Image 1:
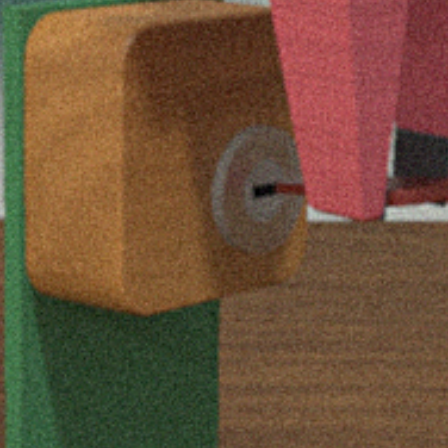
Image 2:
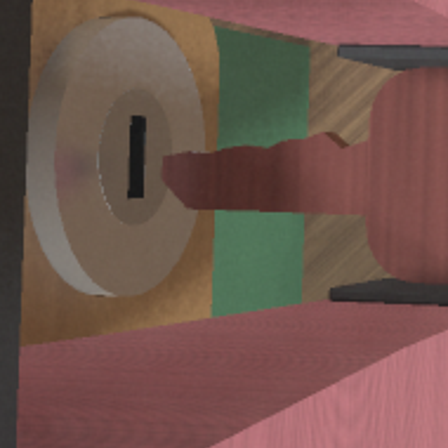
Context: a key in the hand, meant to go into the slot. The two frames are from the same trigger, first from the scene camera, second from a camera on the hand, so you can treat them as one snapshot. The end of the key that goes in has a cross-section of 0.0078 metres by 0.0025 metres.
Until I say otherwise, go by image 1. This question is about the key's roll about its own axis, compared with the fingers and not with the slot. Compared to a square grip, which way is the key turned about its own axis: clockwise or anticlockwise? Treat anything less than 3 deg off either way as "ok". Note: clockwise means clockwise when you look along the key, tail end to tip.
ok
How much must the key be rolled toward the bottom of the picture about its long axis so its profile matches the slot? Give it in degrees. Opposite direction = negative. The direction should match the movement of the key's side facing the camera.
0
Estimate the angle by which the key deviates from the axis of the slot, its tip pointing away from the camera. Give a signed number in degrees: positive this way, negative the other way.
+1
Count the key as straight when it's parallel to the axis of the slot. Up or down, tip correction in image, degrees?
Up 5°
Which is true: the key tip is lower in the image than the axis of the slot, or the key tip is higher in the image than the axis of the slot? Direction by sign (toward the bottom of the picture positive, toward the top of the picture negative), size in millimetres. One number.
-2
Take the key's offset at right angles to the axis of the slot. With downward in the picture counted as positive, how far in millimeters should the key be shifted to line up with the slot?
+2 mm
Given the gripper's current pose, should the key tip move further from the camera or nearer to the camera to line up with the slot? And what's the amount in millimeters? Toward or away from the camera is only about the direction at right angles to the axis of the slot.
1 mm further
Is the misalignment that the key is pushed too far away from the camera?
No
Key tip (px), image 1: (278, 185)
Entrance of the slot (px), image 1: (264, 190)
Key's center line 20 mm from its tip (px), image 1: (351, 188)
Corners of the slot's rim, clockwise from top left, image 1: (252, 186), (277, 181), (277, 194), (252, 199)
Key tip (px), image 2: (169, 168)
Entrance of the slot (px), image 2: (136, 157)
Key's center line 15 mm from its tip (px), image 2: (305, 172)
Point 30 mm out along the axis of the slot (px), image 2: (420, 165)
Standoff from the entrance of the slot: 5 mm
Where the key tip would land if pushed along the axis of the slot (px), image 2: (126, 167)
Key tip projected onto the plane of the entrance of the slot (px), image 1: (262, 182)
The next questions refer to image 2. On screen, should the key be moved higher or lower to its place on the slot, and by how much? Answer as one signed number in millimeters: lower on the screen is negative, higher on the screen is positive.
+1 mm
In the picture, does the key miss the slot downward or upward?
It misses downward in the picture.
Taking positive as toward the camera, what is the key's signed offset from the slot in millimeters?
+2 mm
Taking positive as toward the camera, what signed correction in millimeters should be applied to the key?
-2 mm
